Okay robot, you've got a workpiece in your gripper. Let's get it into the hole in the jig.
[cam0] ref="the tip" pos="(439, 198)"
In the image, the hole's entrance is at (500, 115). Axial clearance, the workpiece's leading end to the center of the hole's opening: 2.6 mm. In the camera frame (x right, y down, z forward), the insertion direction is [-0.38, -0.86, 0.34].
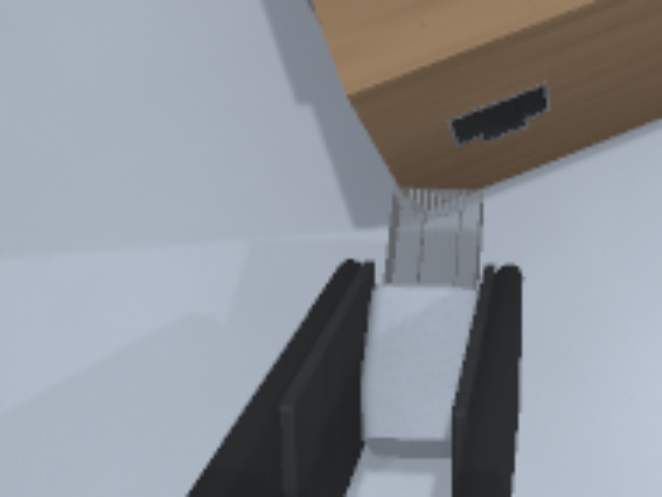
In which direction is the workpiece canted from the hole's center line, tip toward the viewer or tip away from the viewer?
away
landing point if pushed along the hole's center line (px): (433, 181)
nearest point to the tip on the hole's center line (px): (507, 133)
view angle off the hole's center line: 64.9 degrees
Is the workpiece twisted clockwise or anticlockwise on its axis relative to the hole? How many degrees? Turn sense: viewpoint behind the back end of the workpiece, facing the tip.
clockwise, 5.3 degrees
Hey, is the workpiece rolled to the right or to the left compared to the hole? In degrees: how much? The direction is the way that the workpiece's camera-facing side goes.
right, 5.3 degrees
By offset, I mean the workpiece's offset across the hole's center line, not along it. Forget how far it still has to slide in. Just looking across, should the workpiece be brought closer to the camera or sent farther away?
closer
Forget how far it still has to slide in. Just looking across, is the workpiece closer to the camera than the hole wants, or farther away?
farther away
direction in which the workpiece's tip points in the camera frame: [0.02, -0.89, 0.46]
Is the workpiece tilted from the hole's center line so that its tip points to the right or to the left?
right
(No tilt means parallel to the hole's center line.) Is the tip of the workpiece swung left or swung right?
It's swung right.
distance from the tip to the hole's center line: 17 mm
